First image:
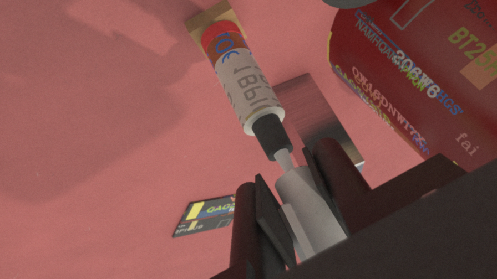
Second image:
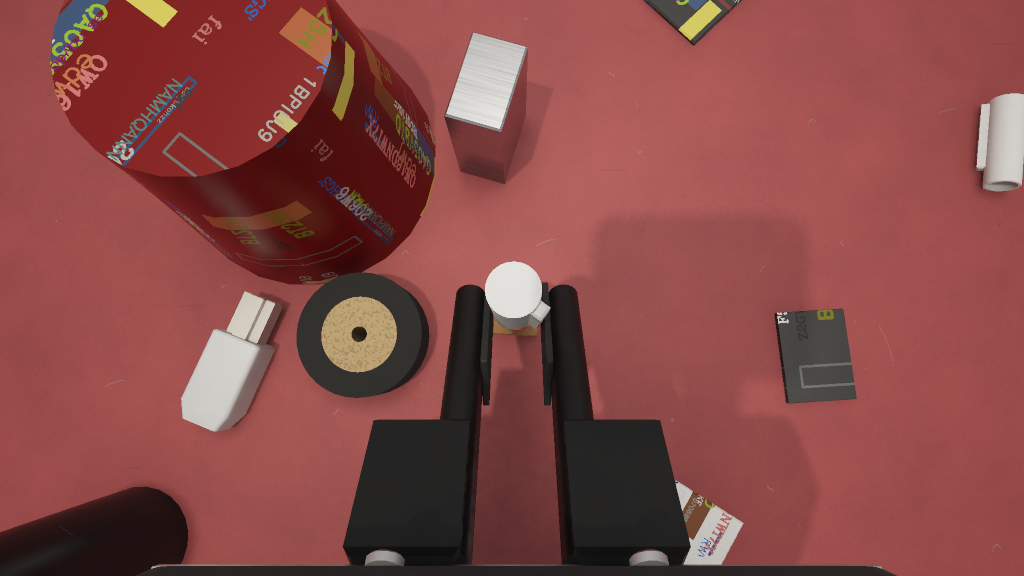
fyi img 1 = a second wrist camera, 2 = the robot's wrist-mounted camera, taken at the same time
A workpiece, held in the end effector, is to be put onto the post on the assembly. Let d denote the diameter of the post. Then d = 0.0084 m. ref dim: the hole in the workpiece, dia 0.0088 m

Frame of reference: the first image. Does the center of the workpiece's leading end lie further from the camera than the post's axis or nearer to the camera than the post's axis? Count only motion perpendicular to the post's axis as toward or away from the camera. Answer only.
Nearer
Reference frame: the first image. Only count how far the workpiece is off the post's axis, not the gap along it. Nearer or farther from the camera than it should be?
nearer
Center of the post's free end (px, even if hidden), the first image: (292, 174)
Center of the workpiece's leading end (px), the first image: (293, 177)
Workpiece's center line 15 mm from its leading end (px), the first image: (321, 229)
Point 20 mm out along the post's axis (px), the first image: (327, 242)
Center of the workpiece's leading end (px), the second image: (514, 308)
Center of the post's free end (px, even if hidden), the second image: (516, 291)
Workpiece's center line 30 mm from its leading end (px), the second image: (513, 292)
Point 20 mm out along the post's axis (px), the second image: (516, 279)
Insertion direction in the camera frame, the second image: [0.00, 0.14, 0.99]
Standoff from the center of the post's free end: 3 mm
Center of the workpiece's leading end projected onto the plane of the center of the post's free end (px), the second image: (514, 309)
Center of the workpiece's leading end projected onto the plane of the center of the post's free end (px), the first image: (289, 168)
